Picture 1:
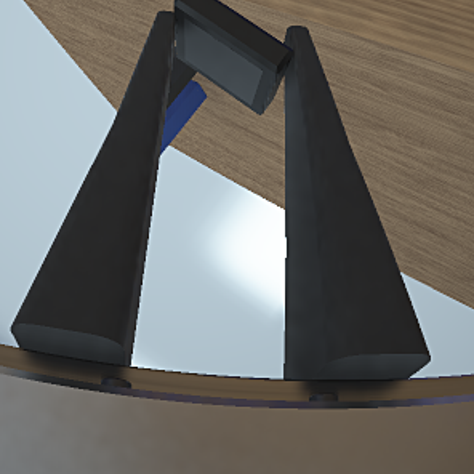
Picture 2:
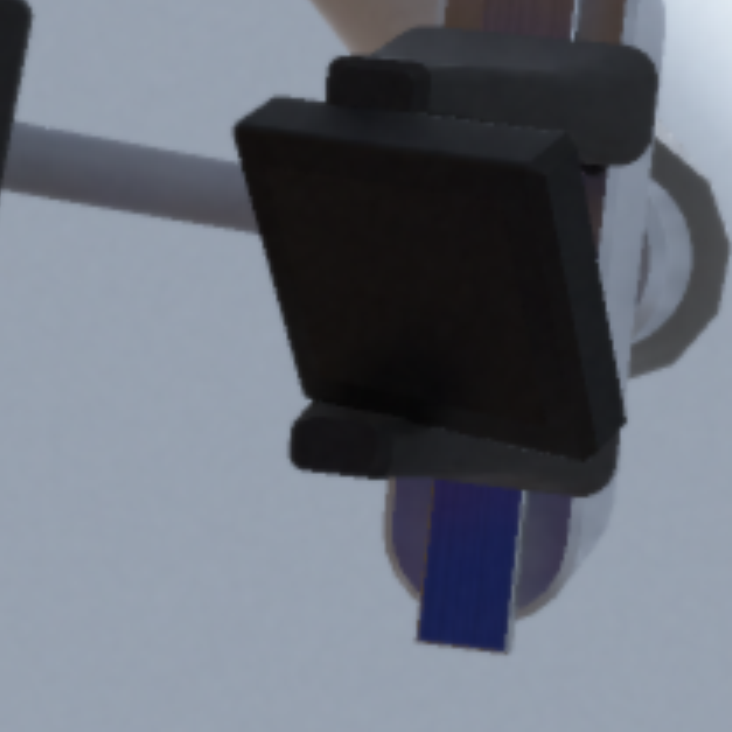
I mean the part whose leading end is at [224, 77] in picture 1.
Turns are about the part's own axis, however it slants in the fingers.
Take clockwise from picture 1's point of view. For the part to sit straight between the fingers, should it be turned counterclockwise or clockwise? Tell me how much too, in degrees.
31° counterclockwise
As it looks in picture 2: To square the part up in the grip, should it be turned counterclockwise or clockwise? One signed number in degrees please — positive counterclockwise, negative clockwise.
-31
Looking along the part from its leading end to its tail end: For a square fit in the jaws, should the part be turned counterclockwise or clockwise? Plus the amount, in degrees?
31° clockwise
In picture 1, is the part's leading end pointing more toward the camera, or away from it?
away
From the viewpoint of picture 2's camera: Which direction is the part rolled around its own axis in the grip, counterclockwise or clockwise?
counterclockwise
